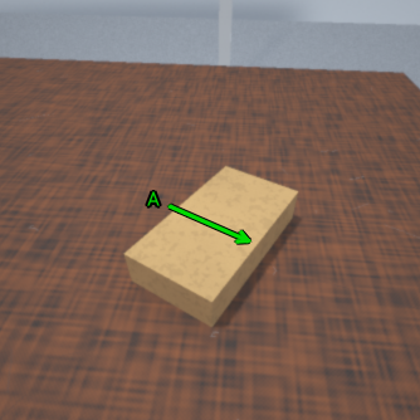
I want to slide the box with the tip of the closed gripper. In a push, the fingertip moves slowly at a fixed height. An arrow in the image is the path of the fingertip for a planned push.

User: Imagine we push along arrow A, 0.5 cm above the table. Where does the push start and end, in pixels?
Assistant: From (170, 206) to (248, 240)

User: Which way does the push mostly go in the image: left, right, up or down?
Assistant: right

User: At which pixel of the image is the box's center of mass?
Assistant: (220, 233)

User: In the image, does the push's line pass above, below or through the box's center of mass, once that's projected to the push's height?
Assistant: Above it

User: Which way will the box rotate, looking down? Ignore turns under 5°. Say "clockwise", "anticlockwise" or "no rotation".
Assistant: clockwise
